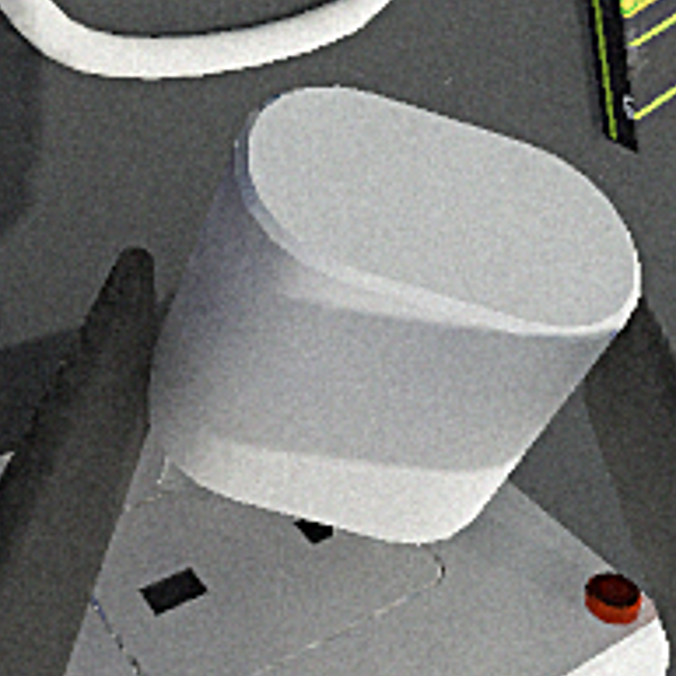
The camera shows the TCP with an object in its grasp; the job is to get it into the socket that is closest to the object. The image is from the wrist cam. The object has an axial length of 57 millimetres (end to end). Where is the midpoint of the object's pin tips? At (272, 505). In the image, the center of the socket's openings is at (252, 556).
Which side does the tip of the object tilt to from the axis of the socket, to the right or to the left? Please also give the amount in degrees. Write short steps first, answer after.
Tip at (272, 505)
50 mm back along its center line: (419, 248)
If it were straight, that would be at (298, 126)
The difference has a component of 119.7 px to the right
At about 9.63 px/mm, that's 119.7 / 9.63 = 12.4 mm
Its tail end leans asin(12.4 / 50) = 14° that way, so its tip points to the left
Answer: Left, 14°

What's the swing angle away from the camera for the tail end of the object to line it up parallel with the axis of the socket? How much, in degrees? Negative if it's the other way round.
21

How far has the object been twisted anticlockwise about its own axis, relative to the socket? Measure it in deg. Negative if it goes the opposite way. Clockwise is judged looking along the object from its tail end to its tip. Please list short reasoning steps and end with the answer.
Across its tip, its midline runs from (160, 475) to (381, 535)
Matched to the socket, that would run from (168, 548) to (365, 467)
So it's rolled about 37° clockwise
Answer: -37
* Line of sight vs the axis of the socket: 49°
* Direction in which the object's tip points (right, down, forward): [-0.33, 0.74, 0.59]
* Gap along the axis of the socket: 8.1 mm
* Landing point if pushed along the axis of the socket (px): (268, 560)
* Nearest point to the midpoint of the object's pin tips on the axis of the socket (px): (256, 501)
